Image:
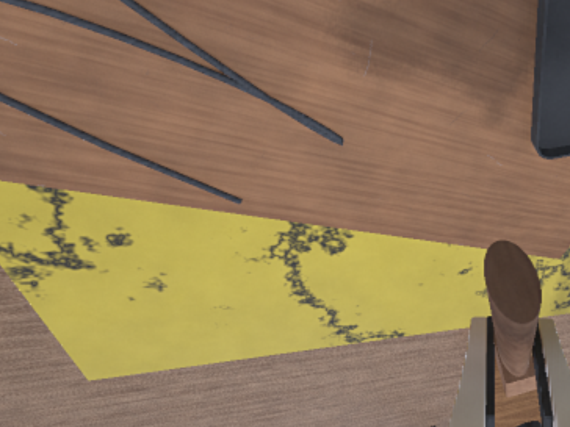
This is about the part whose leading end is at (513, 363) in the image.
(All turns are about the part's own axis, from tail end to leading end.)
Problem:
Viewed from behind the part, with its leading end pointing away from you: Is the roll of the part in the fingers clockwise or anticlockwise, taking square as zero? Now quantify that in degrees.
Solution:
Anticlockwise, 15°
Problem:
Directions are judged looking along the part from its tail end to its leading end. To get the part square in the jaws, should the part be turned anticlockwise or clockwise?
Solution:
Clockwise
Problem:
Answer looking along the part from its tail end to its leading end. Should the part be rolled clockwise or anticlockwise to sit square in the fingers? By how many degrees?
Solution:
Clockwise, 15°
